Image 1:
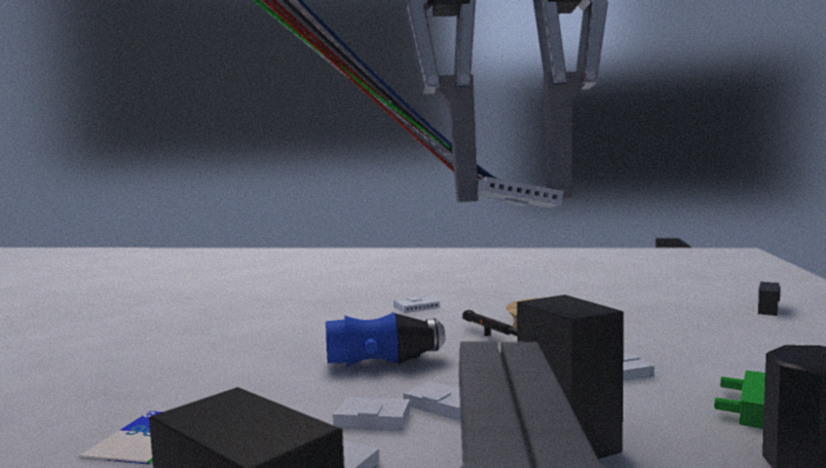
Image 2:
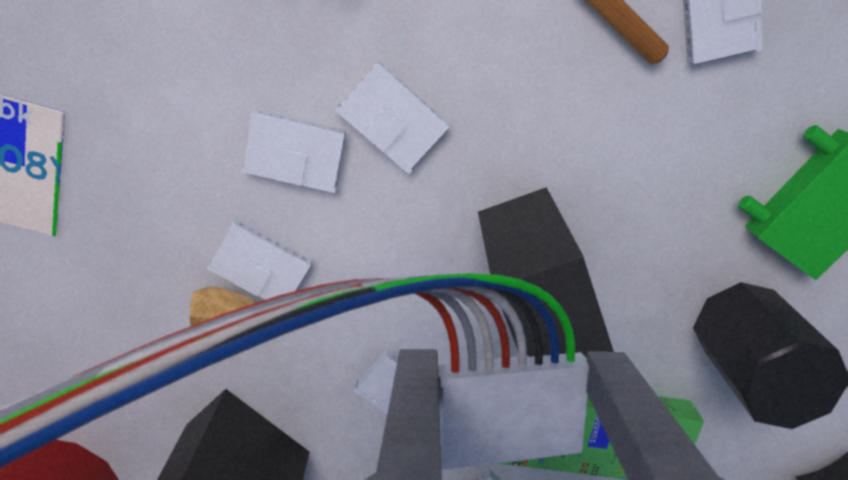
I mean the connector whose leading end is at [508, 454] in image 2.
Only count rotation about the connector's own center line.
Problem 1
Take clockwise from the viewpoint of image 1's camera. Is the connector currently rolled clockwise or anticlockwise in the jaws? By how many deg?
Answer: Clockwise, 12.4 deg

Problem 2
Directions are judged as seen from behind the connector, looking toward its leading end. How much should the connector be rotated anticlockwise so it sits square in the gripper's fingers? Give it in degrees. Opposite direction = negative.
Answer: -12.4

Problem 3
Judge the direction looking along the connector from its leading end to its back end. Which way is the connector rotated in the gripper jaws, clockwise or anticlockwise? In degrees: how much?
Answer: Clockwise, 12.4 deg
